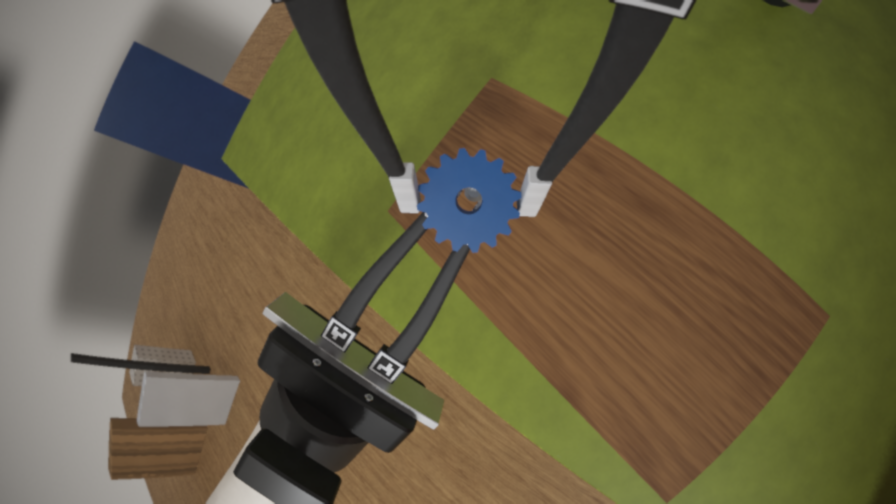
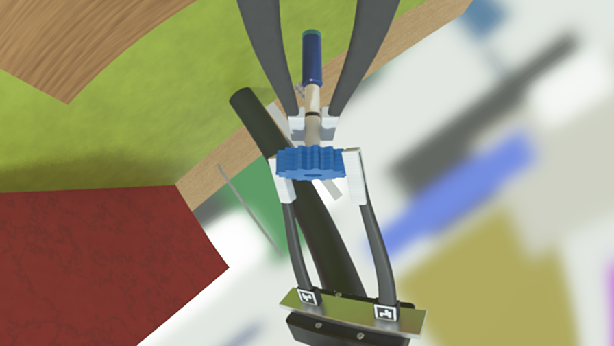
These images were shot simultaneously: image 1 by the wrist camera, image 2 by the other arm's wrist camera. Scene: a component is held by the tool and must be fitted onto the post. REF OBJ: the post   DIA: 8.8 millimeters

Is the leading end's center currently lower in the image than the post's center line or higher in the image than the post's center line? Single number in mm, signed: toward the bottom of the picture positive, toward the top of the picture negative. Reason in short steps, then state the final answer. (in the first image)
Leading end at [469, 198], post at [474, 191]
Gap along the axis ≈ 0.9 mm
Pushed straight on, it lands at [469, 198]
Its miss has a component of 6.6 px toward the bottom of the picture
Scale that way ≈ 2.4 px/mm
Offset = 6.6 / 2.4 = 2.8 mm
=> 2.8
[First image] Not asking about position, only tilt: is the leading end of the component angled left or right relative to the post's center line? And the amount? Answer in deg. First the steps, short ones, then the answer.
Leading end at [469, 198]
10 mm back along its center line: [468, 200]
If it were straight, that would be at [468, 200]
The difference has a component of 0.1 px right
At about 2.58 px/mm, that's 0.1 / 2.58 = 0.0 mm
Its tail end leans asin(0.0 / 10) = 0° that way
=> 0°
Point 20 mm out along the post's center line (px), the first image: [473, 195]
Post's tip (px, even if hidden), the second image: [312, 154]
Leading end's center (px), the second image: [312, 154]
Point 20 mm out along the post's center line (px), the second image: [312, 189]
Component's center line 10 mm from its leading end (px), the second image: [312, 172]
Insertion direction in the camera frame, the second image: [0.00, -0.99, 0.16]
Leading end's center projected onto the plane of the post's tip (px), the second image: [312, 153]
